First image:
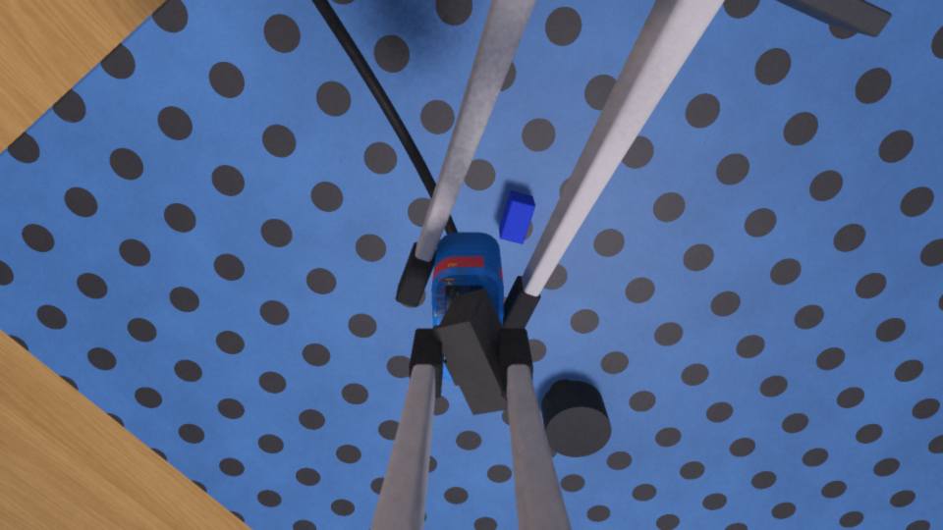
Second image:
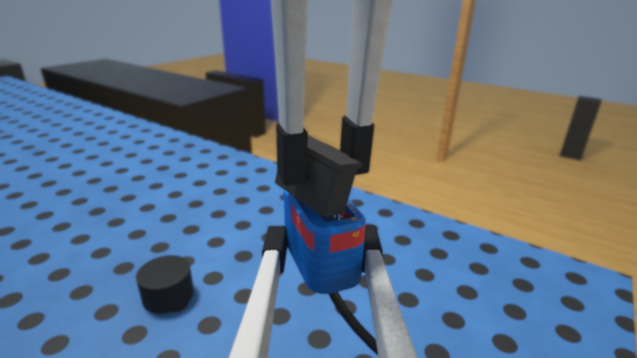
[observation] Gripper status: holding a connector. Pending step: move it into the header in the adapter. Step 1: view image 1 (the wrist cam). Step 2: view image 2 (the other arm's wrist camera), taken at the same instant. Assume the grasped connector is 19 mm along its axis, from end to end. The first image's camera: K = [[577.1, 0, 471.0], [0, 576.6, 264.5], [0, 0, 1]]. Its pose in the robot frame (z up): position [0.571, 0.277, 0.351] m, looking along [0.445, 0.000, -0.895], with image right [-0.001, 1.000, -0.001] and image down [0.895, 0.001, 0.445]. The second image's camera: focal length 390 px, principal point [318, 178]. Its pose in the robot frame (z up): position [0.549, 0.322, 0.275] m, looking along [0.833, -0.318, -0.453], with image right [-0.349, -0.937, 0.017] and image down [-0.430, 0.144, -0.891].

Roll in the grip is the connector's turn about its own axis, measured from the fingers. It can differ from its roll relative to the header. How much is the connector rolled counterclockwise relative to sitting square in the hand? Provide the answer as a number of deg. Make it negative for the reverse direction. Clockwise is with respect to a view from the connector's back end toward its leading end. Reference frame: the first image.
23
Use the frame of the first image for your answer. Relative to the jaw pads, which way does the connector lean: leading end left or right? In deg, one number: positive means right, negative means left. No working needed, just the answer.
14
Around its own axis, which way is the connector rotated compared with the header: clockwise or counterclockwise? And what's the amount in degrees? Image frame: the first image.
23° counterclockwise
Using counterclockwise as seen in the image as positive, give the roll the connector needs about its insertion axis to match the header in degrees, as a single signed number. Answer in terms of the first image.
-23
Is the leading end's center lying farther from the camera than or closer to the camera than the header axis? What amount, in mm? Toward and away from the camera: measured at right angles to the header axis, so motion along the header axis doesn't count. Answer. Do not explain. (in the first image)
0.3 mm farther
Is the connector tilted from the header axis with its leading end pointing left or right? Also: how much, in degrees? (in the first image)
14° right
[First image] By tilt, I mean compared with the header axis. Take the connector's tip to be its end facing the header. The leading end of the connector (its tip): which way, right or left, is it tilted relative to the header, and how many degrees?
Right, 14°
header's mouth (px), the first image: [464, 326]
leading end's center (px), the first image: [486, 331]
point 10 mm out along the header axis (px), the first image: [464, 345]
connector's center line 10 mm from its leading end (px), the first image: [479, 350]
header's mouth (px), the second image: [325, 200]
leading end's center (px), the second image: [308, 197]
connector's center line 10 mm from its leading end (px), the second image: [314, 172]
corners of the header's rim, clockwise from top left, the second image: [299, 185], [325, 181], [356, 216], [325, 222]
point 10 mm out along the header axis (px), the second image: [326, 176]
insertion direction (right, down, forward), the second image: [-0.01, 0.90, 0.44]
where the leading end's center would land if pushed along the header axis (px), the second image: [308, 203]
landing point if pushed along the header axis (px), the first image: [486, 326]
